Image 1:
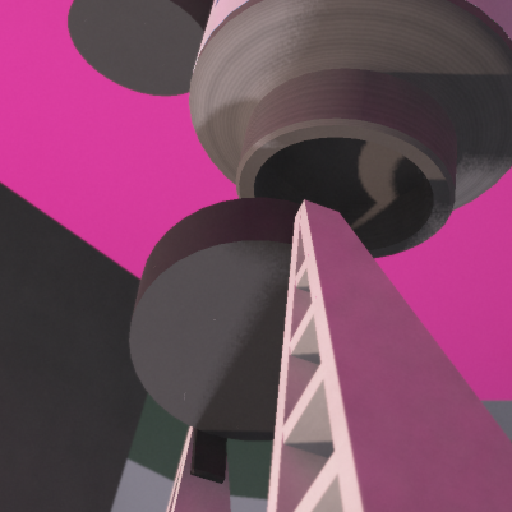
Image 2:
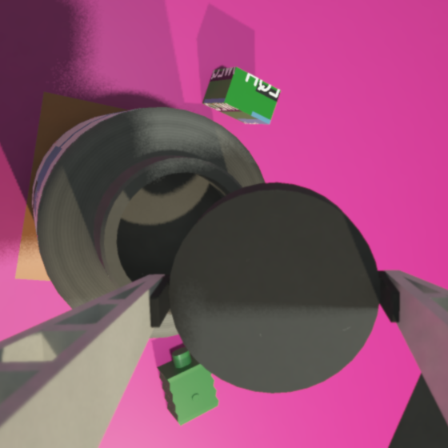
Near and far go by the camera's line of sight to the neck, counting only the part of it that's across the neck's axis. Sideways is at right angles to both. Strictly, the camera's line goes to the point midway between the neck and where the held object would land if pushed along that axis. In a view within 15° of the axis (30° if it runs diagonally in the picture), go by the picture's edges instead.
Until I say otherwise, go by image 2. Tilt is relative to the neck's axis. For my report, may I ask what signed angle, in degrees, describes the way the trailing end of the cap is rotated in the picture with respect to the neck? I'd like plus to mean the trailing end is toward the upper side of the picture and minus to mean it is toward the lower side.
-14.5°
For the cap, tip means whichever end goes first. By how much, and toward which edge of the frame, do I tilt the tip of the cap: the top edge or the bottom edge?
14.5° toward the bottom edge
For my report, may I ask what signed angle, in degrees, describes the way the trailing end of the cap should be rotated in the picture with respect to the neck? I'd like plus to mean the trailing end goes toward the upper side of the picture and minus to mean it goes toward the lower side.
+14.5°
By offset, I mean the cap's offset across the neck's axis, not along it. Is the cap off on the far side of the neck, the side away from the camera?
Yes
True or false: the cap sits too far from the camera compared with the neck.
True
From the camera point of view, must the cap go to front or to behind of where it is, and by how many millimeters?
To front, 23 mm
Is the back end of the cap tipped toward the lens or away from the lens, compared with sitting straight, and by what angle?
Toward the lens, 21.0°
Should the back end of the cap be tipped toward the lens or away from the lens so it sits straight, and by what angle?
Away from the lens, 21.0°
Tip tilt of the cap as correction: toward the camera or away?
As correction, the tip should be tilted 21.0° toward the camera.
